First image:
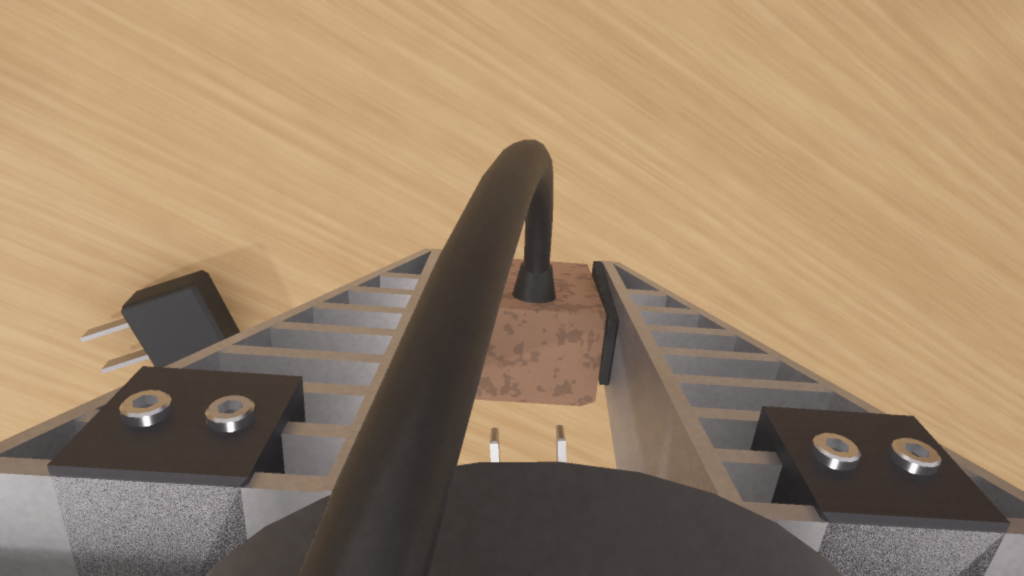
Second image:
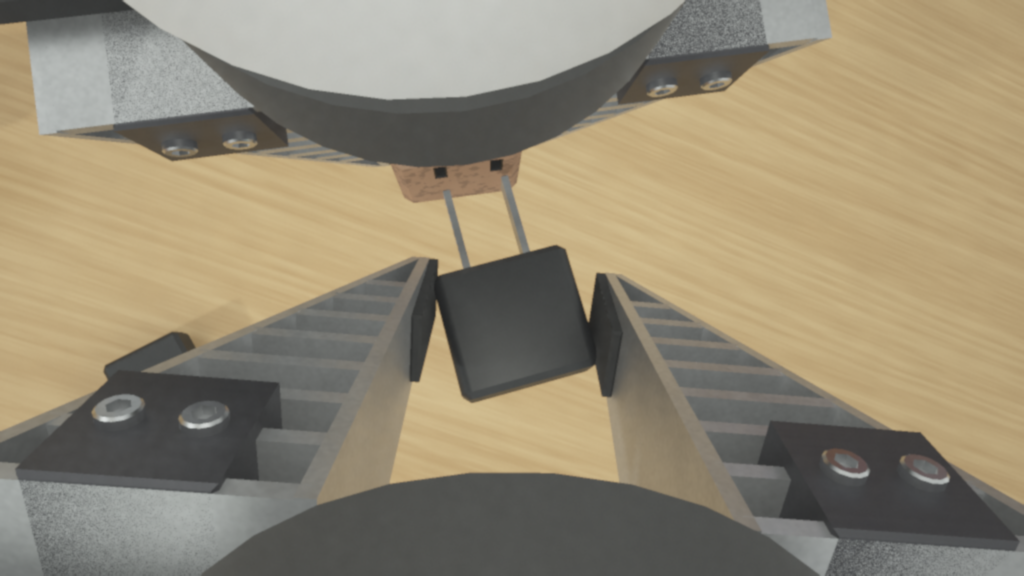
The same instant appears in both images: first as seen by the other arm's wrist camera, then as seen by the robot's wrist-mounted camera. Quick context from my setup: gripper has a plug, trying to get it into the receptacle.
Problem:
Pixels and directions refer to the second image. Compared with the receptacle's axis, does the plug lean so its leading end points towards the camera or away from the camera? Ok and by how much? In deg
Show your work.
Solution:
Leading end at (475, 187)
30 mm back along its center line: (512, 319)
If it were straight, that would be at (495, 324)
The difference has a component of 0.9 px towards the camera
At about 0.46 px/mm, that's 0.9 / 0.46 = 2.0 mm
Its tail end leans asin(2.0 / 30) = 4° that way, so its leading end points away from the camera
Answer: Away, 4°
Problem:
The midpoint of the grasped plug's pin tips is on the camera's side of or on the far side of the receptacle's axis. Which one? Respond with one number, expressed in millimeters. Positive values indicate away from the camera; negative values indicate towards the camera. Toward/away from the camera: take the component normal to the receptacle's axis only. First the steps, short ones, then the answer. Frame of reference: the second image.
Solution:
The second image: leading end at (475, 187), receptacle at (468, 169)
The first image: leading end at (527, 432), receptacle at (525, 389)
Let g be the gap along the axis, d the offset away from the second image's camera, and s the offset to the right in the second image
s ≈ 0.9 mm
In the second image it looks 4.0 mm out along the axis: 0.95 g + 0.32 d = 4.0
In the first image it looks 8.2 mm out along the axis: 0.89 g - 0.46 d - 0.01 s = 8.2
Solving: g = 6.2 mm, d = -5.9 mm
Answer: -5.9
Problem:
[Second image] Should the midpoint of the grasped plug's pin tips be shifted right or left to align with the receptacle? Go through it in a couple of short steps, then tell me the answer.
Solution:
Leading end at (475, 187), receptacle at (468, 169)
Gap along the axis ≈ 6.2 mm
Pushed straight in, it lands at (471, 159)
Its miss has a component of 4.0 px right
Scale that way ≈ 4.51 px/mm
Offset = 4.0 / 4.51 = 0.9 mm
Answer: Left
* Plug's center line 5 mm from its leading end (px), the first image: (528, 456)
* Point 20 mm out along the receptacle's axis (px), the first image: (518, 476)
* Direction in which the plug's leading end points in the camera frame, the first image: [-0.04, -0.97, -0.25]
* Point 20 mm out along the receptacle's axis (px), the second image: (481, 254)
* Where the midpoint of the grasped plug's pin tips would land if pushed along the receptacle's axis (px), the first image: (530, 404)
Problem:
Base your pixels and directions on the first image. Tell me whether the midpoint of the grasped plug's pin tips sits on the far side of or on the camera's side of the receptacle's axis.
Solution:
Camera's side
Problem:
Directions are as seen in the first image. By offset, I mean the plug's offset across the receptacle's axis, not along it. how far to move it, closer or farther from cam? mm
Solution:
farther, 5.8 mm
